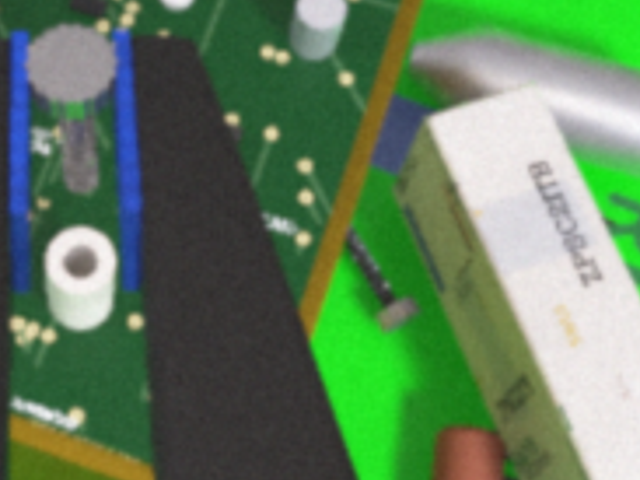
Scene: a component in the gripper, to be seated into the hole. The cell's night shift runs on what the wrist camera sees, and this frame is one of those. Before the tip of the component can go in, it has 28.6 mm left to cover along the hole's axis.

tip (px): (81, 179)
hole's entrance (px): (80, 260)
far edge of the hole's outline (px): (80, 243)
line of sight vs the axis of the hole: 18 degrees
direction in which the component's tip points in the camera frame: [0.06, 0.52, 0.85]
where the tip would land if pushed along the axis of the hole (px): (80, 278)
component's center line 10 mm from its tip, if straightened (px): (82, 136)
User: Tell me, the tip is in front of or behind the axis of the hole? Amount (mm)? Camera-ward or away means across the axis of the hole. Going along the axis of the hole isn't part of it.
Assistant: 1.9 mm in front
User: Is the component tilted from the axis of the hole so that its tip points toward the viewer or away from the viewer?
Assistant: toward
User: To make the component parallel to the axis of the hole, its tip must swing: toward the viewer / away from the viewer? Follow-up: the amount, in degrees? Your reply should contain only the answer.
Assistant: 7 degrees away
